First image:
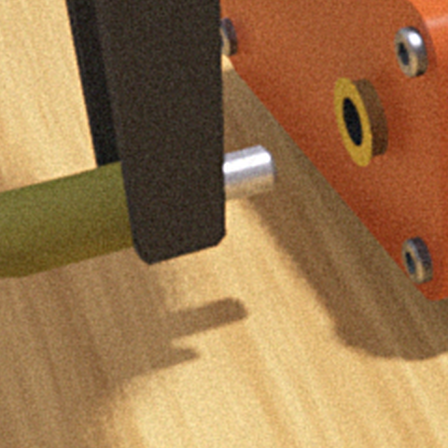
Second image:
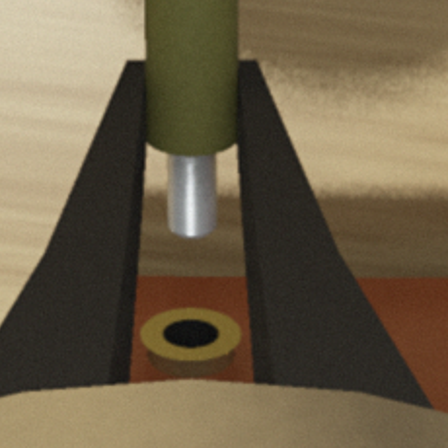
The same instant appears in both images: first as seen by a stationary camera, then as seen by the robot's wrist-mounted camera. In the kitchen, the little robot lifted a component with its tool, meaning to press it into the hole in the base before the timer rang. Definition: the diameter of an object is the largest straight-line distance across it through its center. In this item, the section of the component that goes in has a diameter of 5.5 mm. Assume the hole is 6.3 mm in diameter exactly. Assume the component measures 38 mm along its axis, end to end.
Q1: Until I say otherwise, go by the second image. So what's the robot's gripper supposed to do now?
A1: Shift the component 3.3 mm to the near side. Then push it straight in.
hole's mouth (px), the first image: [352, 121]
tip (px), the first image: [271, 166]
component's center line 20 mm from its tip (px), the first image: [109, 208]
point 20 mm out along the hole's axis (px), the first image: [195, 162]
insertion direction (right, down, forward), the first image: [0.89, -0.23, 0.39]
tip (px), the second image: [192, 231]
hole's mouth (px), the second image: [190, 333]
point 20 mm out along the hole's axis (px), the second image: [190, 165]
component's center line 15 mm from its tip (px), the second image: [191, 103]
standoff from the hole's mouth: 10.7 mm
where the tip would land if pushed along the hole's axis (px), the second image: [192, 318]
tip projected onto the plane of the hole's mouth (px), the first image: [353, 144]
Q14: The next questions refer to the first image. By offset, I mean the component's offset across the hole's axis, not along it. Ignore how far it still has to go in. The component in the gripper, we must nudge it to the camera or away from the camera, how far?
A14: To the camera, 1.9 mm.
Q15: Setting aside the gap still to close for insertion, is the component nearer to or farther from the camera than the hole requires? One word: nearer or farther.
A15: farther
